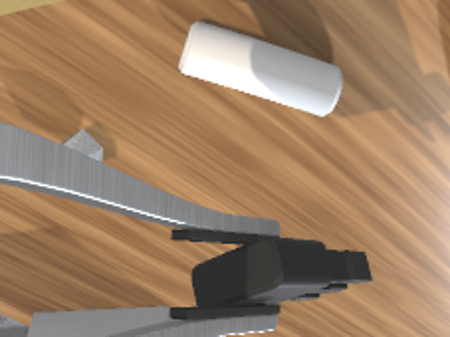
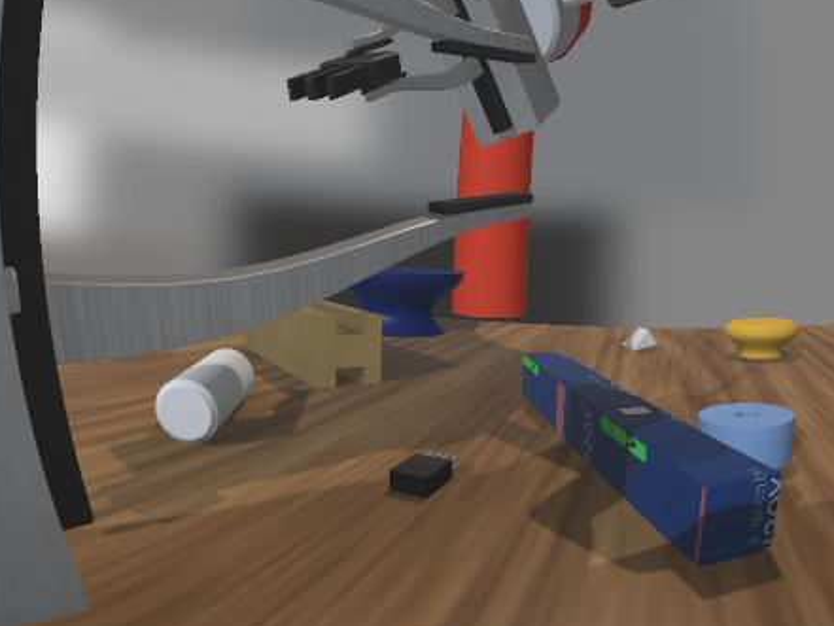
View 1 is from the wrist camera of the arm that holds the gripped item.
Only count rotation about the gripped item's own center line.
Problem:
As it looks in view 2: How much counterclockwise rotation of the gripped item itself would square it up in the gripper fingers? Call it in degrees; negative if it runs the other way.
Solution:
18
